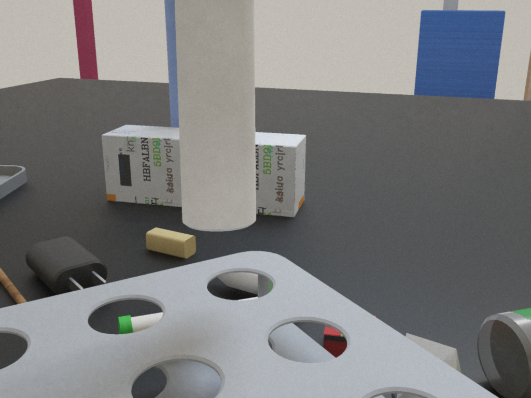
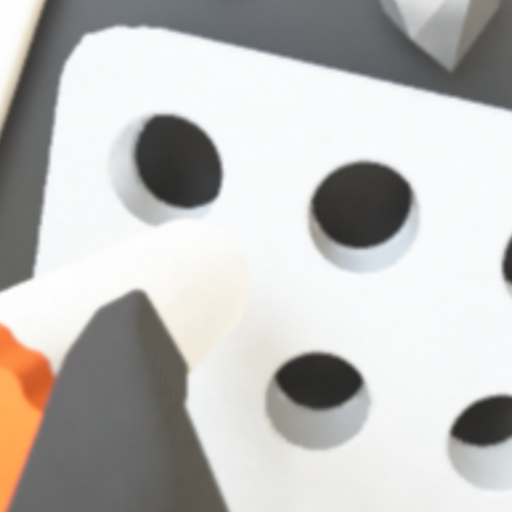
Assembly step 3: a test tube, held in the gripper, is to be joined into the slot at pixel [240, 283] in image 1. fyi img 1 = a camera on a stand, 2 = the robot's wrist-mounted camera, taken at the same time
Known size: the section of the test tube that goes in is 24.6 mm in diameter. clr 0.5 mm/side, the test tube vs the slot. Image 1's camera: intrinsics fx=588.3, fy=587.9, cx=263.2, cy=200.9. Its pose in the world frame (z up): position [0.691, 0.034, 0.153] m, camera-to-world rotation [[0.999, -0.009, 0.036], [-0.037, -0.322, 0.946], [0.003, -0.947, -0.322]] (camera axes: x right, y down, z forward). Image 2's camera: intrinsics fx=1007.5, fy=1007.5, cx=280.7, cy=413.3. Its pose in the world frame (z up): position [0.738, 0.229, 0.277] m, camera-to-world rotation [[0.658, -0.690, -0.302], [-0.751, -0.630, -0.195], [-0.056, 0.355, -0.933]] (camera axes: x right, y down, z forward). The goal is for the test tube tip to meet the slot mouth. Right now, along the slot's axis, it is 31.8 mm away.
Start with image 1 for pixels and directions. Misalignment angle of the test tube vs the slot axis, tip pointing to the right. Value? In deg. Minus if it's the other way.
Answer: 0
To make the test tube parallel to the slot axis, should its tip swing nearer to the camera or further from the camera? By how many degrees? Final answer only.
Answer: 7° further
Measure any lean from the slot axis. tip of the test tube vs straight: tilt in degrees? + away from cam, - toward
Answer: -7°
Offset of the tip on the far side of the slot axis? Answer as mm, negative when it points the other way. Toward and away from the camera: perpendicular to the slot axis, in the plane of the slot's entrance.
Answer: -18.1
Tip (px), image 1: [219, 222]
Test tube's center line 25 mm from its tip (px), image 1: [217, 148]
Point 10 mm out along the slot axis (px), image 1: [239, 259]
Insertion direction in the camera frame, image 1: [0.00, 0.95, 0.32]
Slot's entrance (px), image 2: [166, 173]
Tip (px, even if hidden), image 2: [190, 282]
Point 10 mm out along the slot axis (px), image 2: [158, 179]
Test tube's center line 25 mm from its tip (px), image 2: [158, 305]
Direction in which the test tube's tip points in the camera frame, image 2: [0.14, -0.28, 0.95]
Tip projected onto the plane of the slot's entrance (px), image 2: [210, 250]
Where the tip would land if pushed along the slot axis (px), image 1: [221, 306]
